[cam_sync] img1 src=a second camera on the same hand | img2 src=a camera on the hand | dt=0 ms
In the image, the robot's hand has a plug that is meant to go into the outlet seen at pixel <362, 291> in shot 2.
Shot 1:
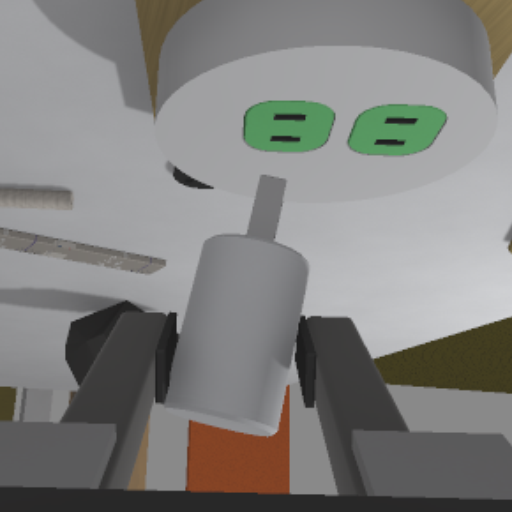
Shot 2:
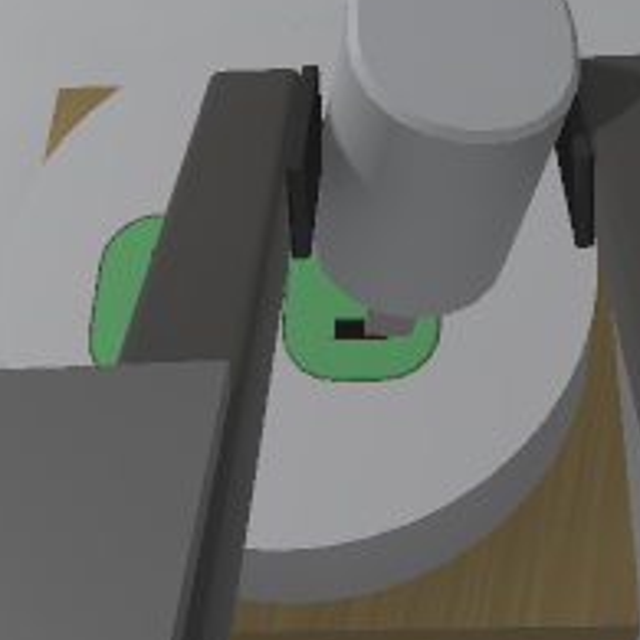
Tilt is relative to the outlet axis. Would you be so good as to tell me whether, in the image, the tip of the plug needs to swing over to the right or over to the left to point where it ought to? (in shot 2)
It needs to swing 12° over to the right.
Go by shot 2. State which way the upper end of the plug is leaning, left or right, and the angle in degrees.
Right, 12 degrees
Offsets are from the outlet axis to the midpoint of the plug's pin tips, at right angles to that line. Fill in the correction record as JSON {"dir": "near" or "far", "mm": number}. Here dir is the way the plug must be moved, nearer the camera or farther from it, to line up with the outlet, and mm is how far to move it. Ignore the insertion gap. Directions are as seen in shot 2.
{"dir": "far", "mm": 13}
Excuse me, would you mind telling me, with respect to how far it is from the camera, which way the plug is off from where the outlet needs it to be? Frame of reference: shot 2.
Too near the camera
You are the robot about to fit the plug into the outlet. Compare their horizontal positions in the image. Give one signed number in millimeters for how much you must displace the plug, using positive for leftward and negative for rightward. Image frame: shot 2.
+3 mm
